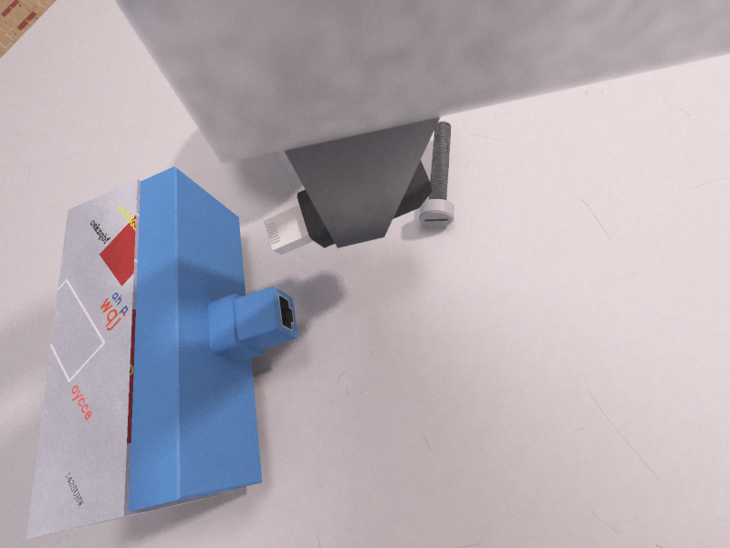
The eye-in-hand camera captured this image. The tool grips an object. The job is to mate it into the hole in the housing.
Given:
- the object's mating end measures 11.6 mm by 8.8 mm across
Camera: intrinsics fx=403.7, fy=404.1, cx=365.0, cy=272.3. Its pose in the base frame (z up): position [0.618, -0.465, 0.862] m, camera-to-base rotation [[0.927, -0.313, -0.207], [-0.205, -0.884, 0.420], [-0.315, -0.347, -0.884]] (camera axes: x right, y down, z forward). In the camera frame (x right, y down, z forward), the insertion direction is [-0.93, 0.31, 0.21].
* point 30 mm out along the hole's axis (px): (357, 288)
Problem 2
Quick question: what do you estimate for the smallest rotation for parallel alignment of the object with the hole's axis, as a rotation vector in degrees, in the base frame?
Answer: [0, 0, -3]
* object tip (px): (272, 238)
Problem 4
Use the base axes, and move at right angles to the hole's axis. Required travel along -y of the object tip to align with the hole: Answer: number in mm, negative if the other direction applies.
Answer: +18.7
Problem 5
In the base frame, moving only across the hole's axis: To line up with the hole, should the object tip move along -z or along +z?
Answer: -z
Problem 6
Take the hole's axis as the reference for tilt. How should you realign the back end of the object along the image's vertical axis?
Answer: Tilt it down
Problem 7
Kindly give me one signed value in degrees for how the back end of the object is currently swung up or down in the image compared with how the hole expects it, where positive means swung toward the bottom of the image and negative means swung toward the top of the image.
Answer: -3.1°
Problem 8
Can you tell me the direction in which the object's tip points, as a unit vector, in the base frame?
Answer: [-1.00, -0.06, 0.00]
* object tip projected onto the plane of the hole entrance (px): (247, 247)
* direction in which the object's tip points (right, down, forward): [-0.91, 0.37, 0.18]
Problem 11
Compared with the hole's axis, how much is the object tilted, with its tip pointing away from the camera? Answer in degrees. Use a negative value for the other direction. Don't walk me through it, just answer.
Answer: -1.7
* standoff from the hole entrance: 9.8 mm
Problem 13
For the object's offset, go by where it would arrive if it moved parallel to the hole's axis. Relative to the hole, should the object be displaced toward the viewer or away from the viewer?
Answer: Away from the viewer
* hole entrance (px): (285, 312)
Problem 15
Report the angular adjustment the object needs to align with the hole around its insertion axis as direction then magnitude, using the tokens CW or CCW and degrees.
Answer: CW 10.2
